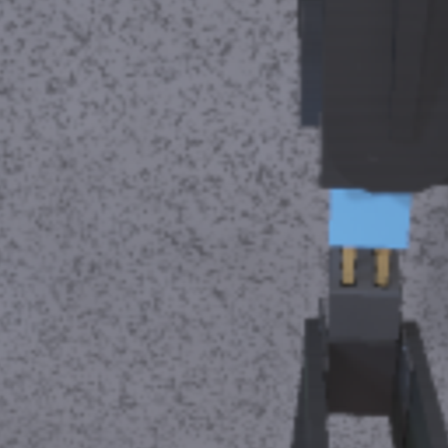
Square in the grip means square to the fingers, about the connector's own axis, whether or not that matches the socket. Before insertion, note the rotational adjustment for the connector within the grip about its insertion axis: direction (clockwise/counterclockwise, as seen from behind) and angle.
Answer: Counterclockwise, 9.2°
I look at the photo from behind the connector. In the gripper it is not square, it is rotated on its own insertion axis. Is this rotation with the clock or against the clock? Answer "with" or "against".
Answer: with
